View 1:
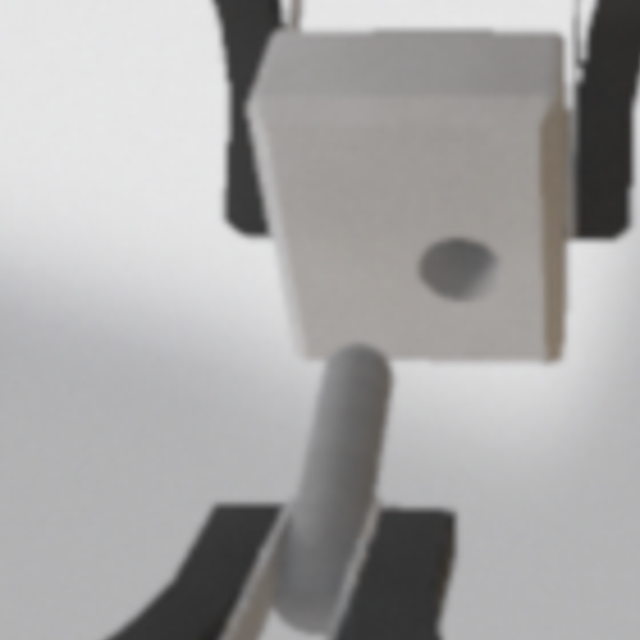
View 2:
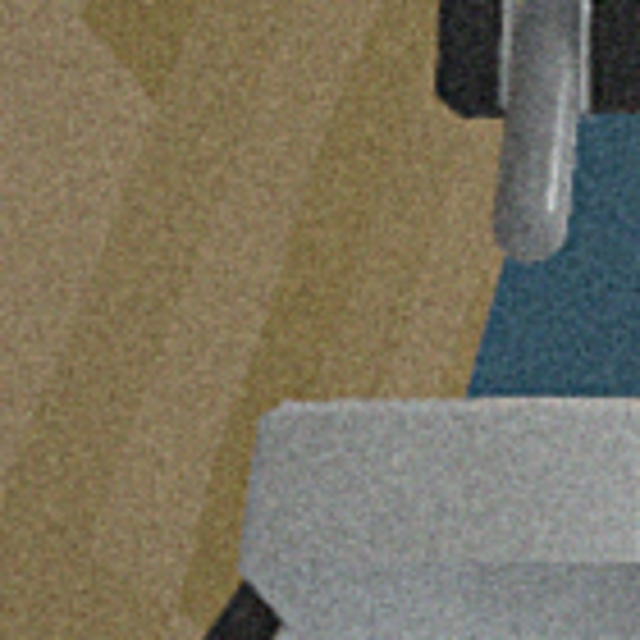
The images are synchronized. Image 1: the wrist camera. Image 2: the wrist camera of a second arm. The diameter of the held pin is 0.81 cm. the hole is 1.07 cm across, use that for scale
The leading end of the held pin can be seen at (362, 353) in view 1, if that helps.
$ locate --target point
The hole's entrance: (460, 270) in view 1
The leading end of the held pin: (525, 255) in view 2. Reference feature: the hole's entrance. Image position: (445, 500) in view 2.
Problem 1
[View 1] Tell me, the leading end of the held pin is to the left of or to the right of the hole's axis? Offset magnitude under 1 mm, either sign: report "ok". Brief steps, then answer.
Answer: Tip at (362, 353), hole at (460, 270)
Gap along the axis ≈ 23.8 mm
Pushed straight in, it lands at (390, 213)
Its miss has a component of 78.7 px to the left
Scale that way ≈ 8.17 px/mm
Offset = 78.7 / 8.17 = 9.6 mm
Final answer: left

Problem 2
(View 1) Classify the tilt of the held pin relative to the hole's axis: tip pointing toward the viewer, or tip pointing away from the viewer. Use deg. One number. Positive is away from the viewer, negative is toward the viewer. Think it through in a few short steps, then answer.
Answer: Tip at (362, 353)
30 mm back along its center line: (321, 577)
If it were straight, that would be at (322, 574)
The difference has a component of 2.5 px away from the viewer
At about 5.99 px/mm, that's 2.5 / 5.99 = 0.4 mm
Its tail end leans asin(0.4 / 30) = 1° that way, so its tip points toward the viewer
Final answer: -1

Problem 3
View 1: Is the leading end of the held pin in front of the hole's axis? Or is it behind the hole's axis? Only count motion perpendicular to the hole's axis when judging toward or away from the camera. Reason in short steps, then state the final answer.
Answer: View 1: tip at (362, 353), hole at (460, 270)
View 2: tip at (525, 255), hole at (445, 500)
Let g be the gap along the axis, d the offset away from view 1's camera, and s the offset to the right in view 1
s ≈ -9.6 mm
In view 1 it looks 10.5 mm out along the axis: 0.68 g + 0.74 d + 0.03 s = 10.5
In view 2 it looks 26.1 mm out along the axis: 0.92 g - 0.36 d - 0.17 s = 26.1
Solving: g = 23.8 mm, d = -7.3 mm
Final answer: in front

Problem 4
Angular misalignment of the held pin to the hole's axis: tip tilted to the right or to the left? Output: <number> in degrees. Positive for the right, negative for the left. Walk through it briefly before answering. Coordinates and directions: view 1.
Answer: Tip at (362, 353)
30 mm back along its center line: (321, 577)
If it were straight, that would be at (322, 574)
The difference has a component of 0.5 px to the left
At about 10.25 px/mm, that's 0.5 / 10.25 = 0.0 mm
Its tail end leans asin(0.0 / 30) = 0° that way
Final answer: 0

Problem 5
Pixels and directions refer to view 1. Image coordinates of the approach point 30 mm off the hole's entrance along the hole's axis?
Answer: (435, 453)

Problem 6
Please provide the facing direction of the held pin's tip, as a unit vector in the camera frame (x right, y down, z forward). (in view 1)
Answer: [0.01, -0.78, 0.63]

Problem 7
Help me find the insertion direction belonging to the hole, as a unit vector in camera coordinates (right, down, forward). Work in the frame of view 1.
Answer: [0.01, -0.77, 0.64]

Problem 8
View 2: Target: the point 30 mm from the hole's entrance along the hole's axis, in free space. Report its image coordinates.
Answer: (472, 254)

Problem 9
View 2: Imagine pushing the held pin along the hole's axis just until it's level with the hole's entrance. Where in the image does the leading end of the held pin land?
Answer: (506, 462)
